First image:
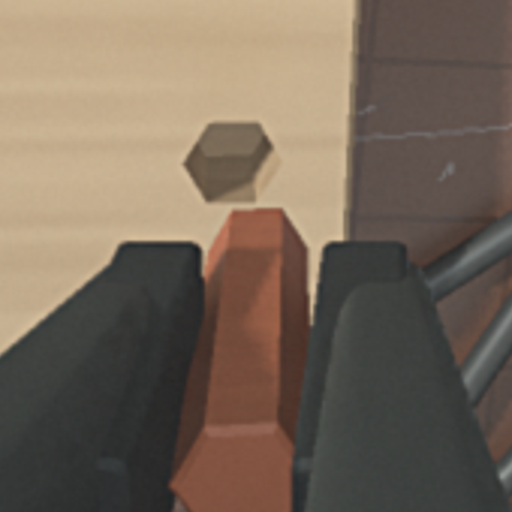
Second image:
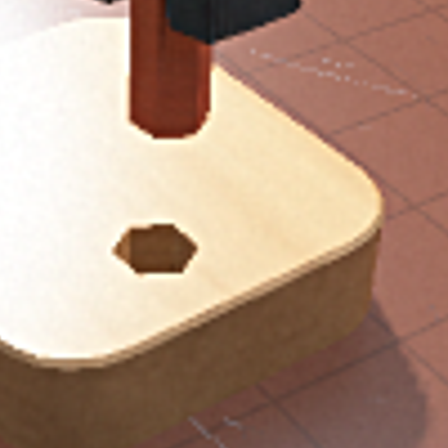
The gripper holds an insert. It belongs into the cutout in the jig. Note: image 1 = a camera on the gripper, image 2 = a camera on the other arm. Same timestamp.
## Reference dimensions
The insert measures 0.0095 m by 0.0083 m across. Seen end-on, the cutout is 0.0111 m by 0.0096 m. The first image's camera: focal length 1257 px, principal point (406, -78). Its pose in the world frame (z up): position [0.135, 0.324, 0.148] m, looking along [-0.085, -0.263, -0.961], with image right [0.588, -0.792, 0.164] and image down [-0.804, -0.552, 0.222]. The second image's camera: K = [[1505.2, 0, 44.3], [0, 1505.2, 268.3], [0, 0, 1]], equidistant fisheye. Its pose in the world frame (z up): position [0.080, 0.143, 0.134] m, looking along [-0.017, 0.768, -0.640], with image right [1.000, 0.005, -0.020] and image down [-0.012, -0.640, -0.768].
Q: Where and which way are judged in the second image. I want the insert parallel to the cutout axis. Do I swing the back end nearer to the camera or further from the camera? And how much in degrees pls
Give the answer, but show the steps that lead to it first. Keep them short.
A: If it were straight, the insert would be seen about 56° from end-on
It's seen about 62° from end-on
Its back end leans 62 - 56 = 6° further from the camera, so its tip points nearer to the camera
So: nearer, 6°
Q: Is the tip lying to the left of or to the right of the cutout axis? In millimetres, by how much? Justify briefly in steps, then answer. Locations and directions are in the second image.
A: Tip at (168, 123), cutout at (155, 248)
Gap along the axis ≈ 19.9 mm
Pushed straight in, it lands at (163, 256)
Its miss has a component of 8.3 px to the right
Scale that way ≈ 8.08 px/mm
Offset = 8.3 / 8.08 = 1.0 mm
So: right, 1.0 mm
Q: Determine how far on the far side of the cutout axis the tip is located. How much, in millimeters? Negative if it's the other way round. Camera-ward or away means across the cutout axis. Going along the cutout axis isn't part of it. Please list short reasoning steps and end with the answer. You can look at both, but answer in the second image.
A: The second image: tip at (168, 123), cutout at (155, 248)
The first image: tip at (258, 247), cutout at (232, 163)
Let g be the gap along the axis, d the offset away from the second image's camera, and s the offset to the right in the second image
s ≈ 1.0 mm
In the second image it looks 14.5 mm out along the axis: 0.78 g + 0.63 d = 14.5
In the first image it looks 8.2 mm out along the axis: 0.4 g - 0.63 d - 0.67 s = 8.2
Solving: g = 19.8 mm, d = -1.5 mm
So: -1.5
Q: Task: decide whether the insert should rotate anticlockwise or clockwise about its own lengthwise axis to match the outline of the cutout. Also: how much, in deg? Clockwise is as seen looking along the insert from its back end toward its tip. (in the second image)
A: clockwise, 3°
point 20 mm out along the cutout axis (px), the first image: (239, 247)
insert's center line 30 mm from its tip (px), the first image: (247, 415)
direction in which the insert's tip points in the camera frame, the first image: [-0.09, -0.15, 0.98]
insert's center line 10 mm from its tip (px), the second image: (171, 44)
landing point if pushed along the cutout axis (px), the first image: (249, 163)
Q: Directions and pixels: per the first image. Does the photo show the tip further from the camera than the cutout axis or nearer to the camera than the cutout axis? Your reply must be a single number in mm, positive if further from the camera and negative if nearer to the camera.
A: 0.3
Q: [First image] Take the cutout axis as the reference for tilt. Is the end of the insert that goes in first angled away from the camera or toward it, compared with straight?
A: away
